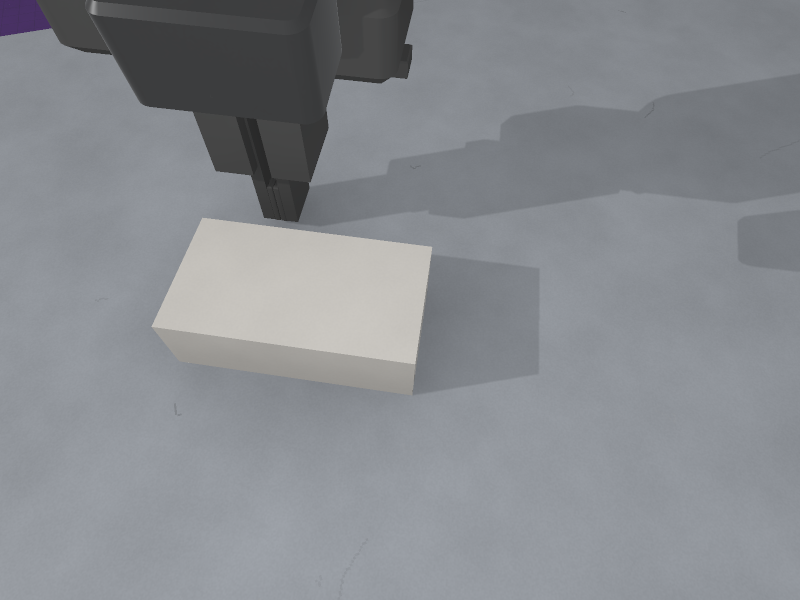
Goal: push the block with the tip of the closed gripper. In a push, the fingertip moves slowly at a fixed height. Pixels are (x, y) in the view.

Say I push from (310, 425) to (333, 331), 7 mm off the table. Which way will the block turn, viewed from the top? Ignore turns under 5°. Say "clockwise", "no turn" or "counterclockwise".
counterclockwise
